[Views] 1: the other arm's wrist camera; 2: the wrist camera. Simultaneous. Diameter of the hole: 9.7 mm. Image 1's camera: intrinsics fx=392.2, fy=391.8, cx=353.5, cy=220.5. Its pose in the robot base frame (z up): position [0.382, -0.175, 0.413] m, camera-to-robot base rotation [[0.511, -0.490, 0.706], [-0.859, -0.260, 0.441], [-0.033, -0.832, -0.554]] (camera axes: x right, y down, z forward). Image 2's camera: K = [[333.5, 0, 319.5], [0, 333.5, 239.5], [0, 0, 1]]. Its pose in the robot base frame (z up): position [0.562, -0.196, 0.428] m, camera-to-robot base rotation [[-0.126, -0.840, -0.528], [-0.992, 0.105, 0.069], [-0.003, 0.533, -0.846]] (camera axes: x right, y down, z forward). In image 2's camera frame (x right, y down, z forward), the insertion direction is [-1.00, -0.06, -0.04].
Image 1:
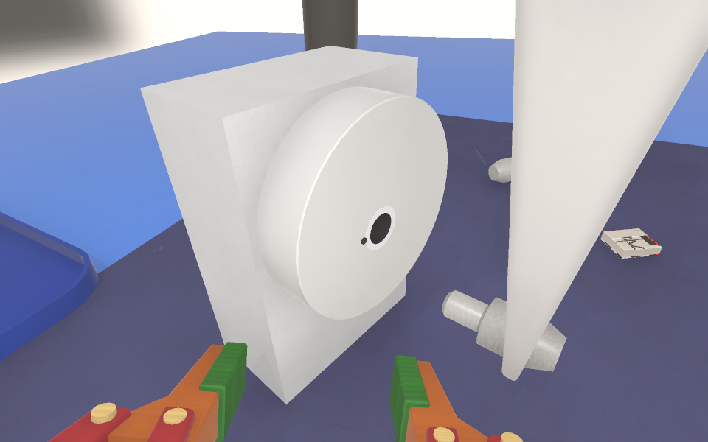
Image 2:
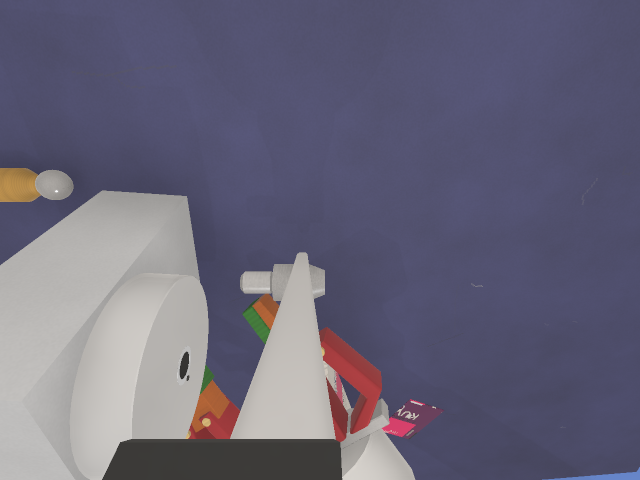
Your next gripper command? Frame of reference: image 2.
Tilt the held part's back end 3 deg down in the image and 3 deg farther from the camera, pivoting on its tip. Move the held part 33 mm down in the image and 10 mm closer to the camera. Then slide it straight in.
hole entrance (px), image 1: [380, 228]
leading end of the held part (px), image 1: [446, 301]
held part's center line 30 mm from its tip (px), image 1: [540, 345]
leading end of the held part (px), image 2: [241, 282]
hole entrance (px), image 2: [184, 365]
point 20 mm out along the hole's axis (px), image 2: [238, 367]
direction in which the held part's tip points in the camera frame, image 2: [-1.00, 0.00, 0.00]
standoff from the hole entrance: 16 mm
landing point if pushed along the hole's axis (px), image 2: [204, 280]
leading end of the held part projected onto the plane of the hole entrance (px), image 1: [407, 280]
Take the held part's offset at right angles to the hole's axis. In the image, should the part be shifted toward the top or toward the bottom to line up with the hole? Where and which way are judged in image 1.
Toward the top
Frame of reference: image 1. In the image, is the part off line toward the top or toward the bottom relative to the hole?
Toward the bottom
